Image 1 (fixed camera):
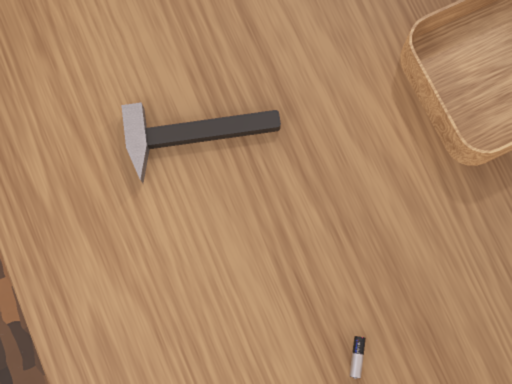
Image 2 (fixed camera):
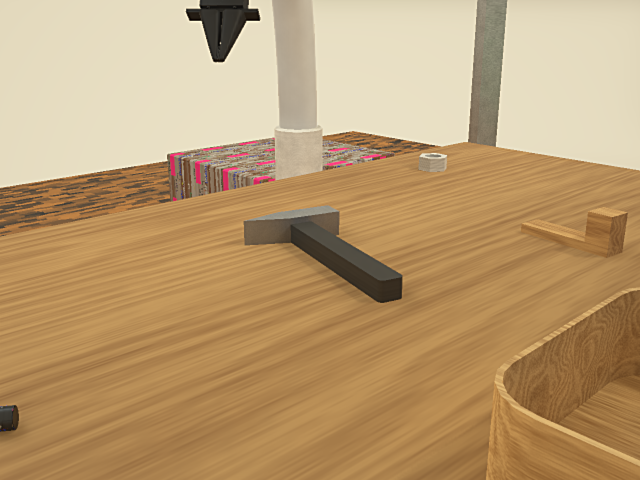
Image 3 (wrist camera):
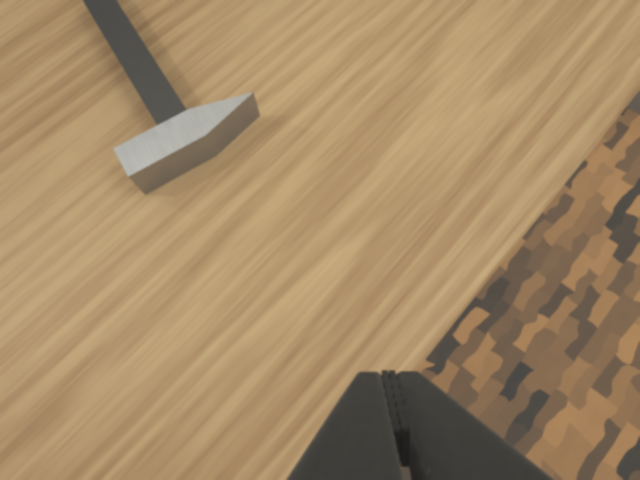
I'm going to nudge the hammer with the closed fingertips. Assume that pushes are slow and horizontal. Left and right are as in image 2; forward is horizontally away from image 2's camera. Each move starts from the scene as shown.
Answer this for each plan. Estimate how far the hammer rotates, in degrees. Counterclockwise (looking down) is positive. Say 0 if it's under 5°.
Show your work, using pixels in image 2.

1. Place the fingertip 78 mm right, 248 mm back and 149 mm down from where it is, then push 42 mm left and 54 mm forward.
Center of mass: (302, 228)
Path: (270, 238) to (233, 221)
Looking along the push, its line passes 58 mm left of the center of mass.
Pushing on the left turns it clockwise.
Answer: -21

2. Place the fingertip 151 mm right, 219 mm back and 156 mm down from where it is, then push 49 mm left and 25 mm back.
Center of mass: (302, 228)
Path: (345, 235) to (295, 243)
Looking along the push, its line passes 43 mm left of the center of mass.
Pushing on the left turns it clockwise.
Answer: -42

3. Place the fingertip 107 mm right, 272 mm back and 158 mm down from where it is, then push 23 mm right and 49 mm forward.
Center of mass: (302, 228)
Path: (299, 254) to (324, 238)
Looking along the push, its line passes 33 mm right of the center of mass.
Pushing on the right turns it counterclockwise.
Answer: 36

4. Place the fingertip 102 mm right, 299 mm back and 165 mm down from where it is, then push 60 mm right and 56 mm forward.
Center of mass: (302, 228)
Path: (293, 272) to (356, 251)
Looking along the push, its line passes 73 mm right of the center of mass.
Pushing on the right turns it counterclockwise.
Answer: 42

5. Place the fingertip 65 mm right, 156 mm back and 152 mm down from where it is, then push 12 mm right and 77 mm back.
Center of mass: (302, 228)
Path: (264, 214) to (270, 236)
Looking along the push, its line passes 37 mm right of the center of mass.
Pushing on the right turns it counterclockwise.
Answer: 36
